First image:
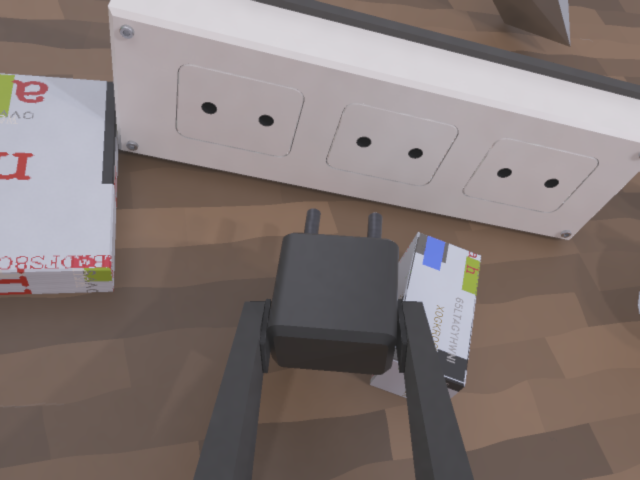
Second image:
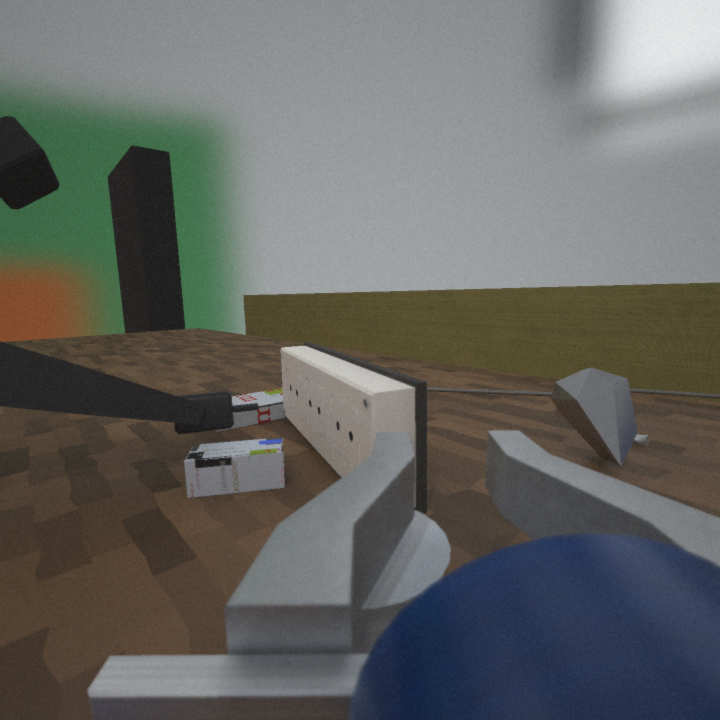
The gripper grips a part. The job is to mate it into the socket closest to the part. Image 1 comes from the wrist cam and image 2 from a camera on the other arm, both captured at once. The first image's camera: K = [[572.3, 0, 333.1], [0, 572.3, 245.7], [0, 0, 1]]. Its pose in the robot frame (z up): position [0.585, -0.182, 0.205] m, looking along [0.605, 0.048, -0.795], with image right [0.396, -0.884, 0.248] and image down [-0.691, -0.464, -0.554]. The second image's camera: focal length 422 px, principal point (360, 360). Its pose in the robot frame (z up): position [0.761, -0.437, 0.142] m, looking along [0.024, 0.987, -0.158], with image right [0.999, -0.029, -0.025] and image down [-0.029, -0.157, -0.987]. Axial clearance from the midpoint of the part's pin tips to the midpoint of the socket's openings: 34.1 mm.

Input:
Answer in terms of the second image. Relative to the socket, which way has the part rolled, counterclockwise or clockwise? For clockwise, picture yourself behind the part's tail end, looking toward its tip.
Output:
Counterclockwise

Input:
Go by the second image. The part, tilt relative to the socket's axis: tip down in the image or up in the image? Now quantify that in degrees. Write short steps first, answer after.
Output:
Tip at (256, 406)
30 mm back along its center line: (207, 411)
If it were straight, that would be at (207, 412)
The difference has a component of 0.8 px up in the image
At about 1.62 px/mm, that's 0.8 / 1.62 = 0.5 mm
Its tail end leans asin(0.5 / 30) = 1° that way, so its tip points down in the image
Answer: Down, 1°

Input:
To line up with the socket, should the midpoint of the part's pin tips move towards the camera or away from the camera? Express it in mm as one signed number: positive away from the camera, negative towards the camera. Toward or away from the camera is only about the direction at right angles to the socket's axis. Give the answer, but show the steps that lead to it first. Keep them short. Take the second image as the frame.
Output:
The second image: tip at (256, 406), socket at (314, 406)
The first image: tip at (344, 213), socket at (389, 147)
Let g be the gap along the axis, d the offset away from the second image's camera, and s the offset downward in the second image
s ≈ -5.0 mm
In the second image it looks 36.8 mm out along the axis: 0.96 g + 0.27 d = 36.8
In the first image it looks -14.3 mm across the axis (right is positive): -1.0 d - 0.08 s = -14.3
Solving: g = 34.2 mm, d = 14.7 mm
Answer: -14.7

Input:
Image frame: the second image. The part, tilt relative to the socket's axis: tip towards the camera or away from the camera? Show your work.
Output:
If it were straight, the part would be seen about 82° from end-on
It's seen about 84° from end-on
Its tail end leans 84 - 82 = 2° away from the camera, so its tip points towards the camera
Answer: Towards
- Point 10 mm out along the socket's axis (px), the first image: (390, 168)
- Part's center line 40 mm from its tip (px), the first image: (333, 329)
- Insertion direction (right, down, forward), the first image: [0.04, -0.81, 0.58]
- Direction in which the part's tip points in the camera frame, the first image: [0.09, -0.80, 0.59]
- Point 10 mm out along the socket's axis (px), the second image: (299, 408)
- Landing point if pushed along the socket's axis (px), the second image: (307, 400)
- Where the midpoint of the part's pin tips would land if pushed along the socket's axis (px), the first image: (347, 136)
